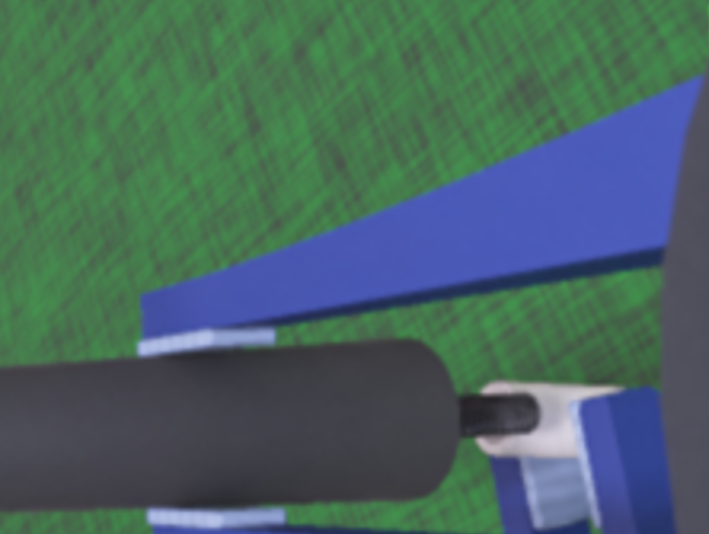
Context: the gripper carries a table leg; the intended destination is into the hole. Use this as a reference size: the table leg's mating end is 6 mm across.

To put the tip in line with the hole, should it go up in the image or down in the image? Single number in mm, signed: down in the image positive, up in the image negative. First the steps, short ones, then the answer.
Tip at [527, 413], hole at [494, 418]
Gap along the axis ≈ 2.1 mm
Pushed straight in, it lands at [540, 413]
Its miss has a component of 6.7 px up in the image
Scale that way ≈ 7.23 px/mm
Offset = 6.7 / 7.23 = 0.9 mm
Answer: 0.9
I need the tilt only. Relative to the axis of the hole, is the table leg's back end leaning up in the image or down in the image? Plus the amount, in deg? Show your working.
Tip at [527, 413]
50 mm back along its center line: [192, 430]
If it were straight, that would be at [188, 397]
The difference has a component of 32.0 px down in the image
At about 7.86 px/mm, that's 32.0 / 7.86 = 4.1 mm
Its back end leans asin(4.1 / 50) = 5° that way, so its tip points up in the image
Answer: down, 5°
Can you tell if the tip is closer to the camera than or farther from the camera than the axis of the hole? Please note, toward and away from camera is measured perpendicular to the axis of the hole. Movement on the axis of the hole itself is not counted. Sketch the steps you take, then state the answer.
Tip at [527, 413], hole at [494, 418]
Gap along the axis ≈ 2.1 mm
Pushed straight in, it lands at [540, 413]
Its miss has a component of 45.9 px closer to the camera
Scale that way ≈ 4.95 px/mm
Offset = 45.9 / 4.95 = 9.3 mm
Answer: closer
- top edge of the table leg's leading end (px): [526, 391]
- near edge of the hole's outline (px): [512, 419]
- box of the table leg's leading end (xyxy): [512, 391, 542, 434]
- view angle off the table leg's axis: 50°
